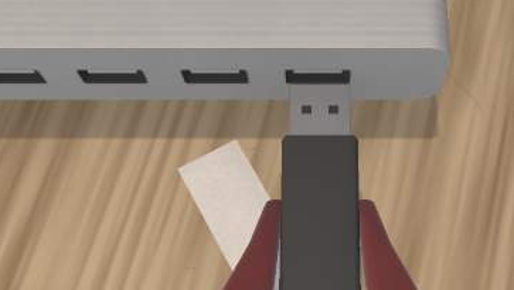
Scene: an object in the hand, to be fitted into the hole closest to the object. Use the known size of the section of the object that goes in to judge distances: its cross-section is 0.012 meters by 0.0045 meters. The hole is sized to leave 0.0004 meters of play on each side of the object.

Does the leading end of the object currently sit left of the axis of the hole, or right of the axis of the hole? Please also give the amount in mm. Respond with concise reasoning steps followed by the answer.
Tip at [320, 89], hole at [317, 76]
Gap along the axis ≈ 1.4 mm
Pushed straight in, it lands at [320, 83]
Its miss has a component of 2.2 px right
Scale that way ≈ 4.99 px/mm
Offset = 2.2 / 4.99 = 0.4 mm
So: 0.4 mm right
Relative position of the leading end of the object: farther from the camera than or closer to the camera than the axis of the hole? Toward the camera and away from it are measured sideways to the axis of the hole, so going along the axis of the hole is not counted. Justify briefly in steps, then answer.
Tip at [320, 89], hole at [317, 76]
Gap along the axis ≈ 1.4 mm
Pushed straight in, it lands at [320, 83]
Its miss has a component of 6.3 px farther from the camera
Scale that way ≈ 2.55 px/mm
Offset = 6.3 / 2.55 = 2.5 mm
So: Farther
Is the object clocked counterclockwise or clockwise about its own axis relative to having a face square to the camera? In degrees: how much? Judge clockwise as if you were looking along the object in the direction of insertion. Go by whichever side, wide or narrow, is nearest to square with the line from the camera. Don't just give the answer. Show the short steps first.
Across its tip, its midline runs from [290, 89] to [349, 89]
Square to the camera, that would run from [290, 89] to [349, 89]
So it's rolled about 0°
So: 0°
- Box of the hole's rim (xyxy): [285, 69, 350, 83]
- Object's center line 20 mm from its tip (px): [320, 181]
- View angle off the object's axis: 61°
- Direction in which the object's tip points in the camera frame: [0.00, -0.95, 0.31]
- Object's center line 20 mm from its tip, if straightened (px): [320, 181]
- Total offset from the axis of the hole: 2.5 mm
